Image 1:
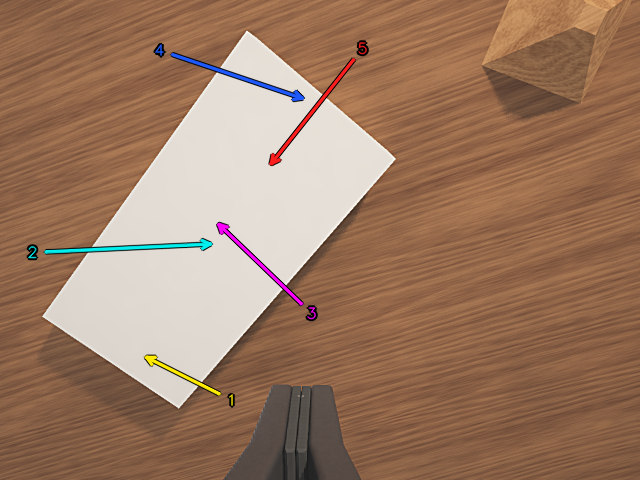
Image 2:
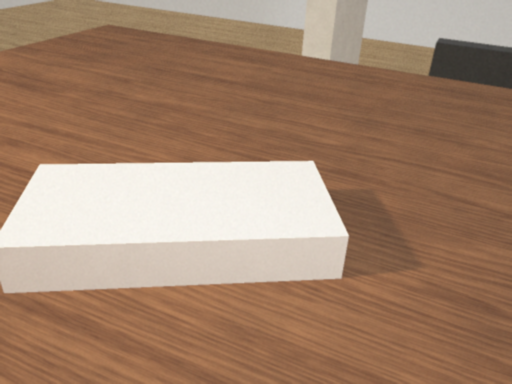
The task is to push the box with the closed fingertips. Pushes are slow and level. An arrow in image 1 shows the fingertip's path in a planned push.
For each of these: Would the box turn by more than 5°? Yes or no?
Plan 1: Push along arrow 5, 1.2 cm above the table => No
